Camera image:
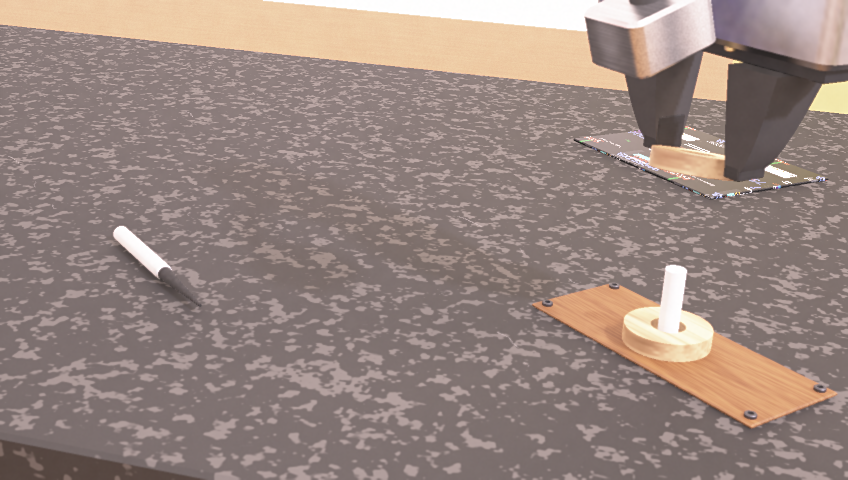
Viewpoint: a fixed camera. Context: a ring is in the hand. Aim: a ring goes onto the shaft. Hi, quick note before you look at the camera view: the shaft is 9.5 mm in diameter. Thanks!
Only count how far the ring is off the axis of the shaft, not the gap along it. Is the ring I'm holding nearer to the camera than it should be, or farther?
It's farther than it should be.

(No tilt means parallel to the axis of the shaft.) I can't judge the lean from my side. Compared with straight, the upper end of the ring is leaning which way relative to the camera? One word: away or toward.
away

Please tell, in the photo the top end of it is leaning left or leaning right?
right

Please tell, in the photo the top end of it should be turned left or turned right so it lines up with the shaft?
left
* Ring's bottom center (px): (694, 172)
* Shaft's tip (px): (676, 269)
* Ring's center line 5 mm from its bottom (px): (696, 161)
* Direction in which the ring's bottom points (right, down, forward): [-0.15, 0.97, 0.17]
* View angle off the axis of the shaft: 69°
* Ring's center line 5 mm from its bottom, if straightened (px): (695, 162)
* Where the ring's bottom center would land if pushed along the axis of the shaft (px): (681, 264)
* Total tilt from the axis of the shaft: 12°
